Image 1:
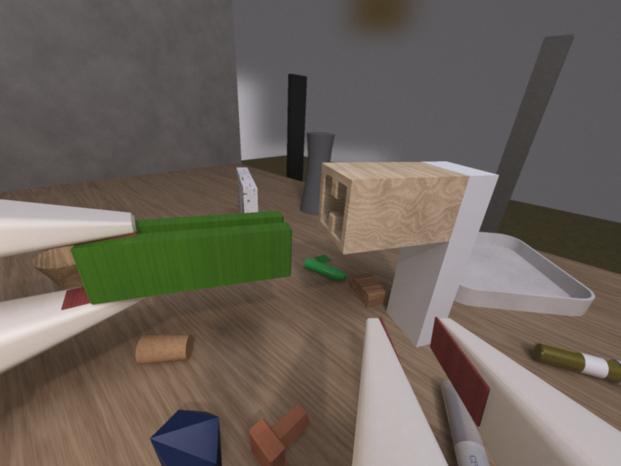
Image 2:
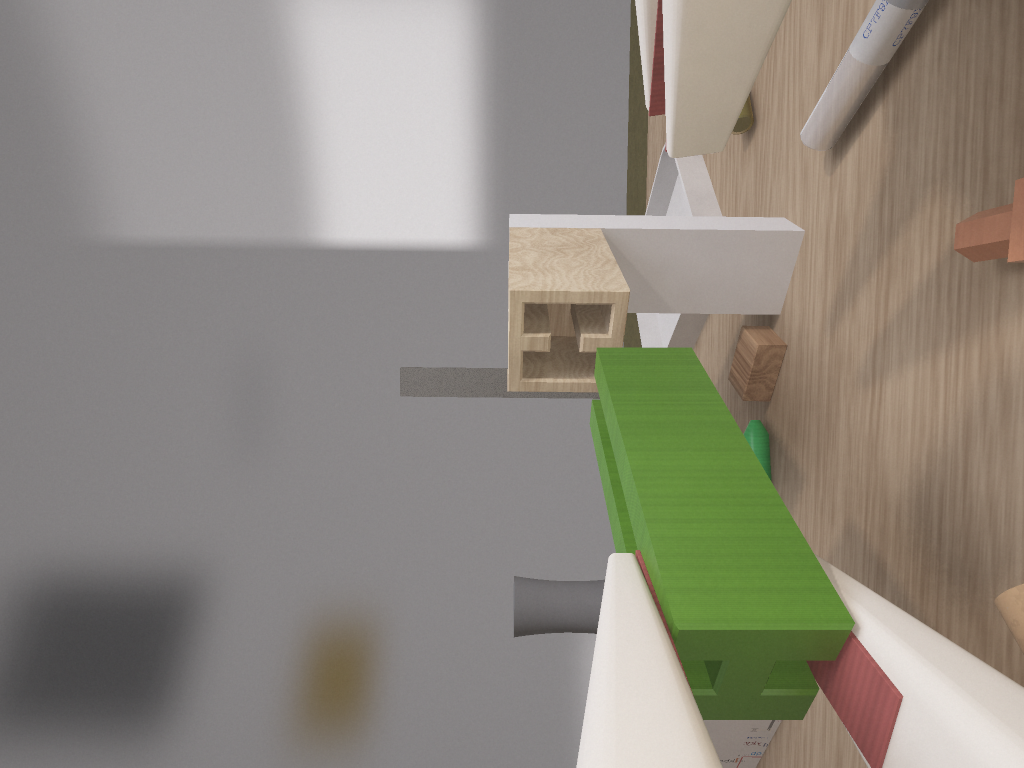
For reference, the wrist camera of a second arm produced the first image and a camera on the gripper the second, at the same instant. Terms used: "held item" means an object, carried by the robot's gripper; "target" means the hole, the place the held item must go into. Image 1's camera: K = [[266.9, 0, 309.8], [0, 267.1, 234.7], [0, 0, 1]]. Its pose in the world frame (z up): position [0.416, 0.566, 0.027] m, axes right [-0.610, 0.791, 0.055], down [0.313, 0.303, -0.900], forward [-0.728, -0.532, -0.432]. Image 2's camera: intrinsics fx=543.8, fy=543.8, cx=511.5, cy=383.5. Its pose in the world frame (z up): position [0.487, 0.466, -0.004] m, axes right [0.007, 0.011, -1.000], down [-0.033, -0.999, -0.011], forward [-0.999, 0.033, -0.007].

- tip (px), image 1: [285, 242]
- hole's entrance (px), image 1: [332, 206]
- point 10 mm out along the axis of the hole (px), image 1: [316, 207]
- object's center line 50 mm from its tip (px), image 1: [195, 251]
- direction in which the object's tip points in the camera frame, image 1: [0.95, -0.09, 0.31]
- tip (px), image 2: [637, 386]
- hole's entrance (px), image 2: [565, 344]
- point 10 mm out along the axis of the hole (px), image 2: [567, 357]
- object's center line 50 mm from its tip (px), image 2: [677, 493]
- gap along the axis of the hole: 27.8 mm
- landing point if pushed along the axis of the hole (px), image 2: [623, 345]
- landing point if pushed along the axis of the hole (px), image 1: [328, 237]
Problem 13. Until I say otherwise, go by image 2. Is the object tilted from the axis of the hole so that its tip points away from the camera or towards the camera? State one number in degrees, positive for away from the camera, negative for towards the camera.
0
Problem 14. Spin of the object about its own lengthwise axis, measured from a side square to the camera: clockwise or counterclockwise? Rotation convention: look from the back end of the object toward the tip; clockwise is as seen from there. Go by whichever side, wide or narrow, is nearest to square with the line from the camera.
clockwise
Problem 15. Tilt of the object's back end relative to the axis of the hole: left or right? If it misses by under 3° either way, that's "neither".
neither
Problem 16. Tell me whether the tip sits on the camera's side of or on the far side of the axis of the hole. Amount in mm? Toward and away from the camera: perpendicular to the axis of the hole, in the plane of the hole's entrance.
far side, 7.2 mm
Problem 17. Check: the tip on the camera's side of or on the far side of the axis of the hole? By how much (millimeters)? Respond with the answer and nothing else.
far side, 7.2 mm
